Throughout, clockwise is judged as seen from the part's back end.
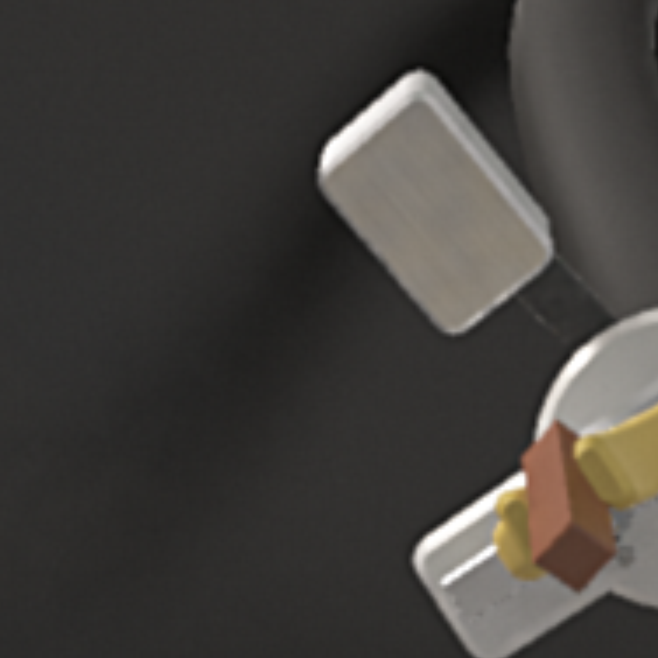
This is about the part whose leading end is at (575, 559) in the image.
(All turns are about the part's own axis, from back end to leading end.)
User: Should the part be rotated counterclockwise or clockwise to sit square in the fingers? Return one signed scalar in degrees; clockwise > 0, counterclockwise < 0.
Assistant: -15
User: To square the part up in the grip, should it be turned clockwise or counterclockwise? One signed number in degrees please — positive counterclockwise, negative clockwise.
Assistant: 15
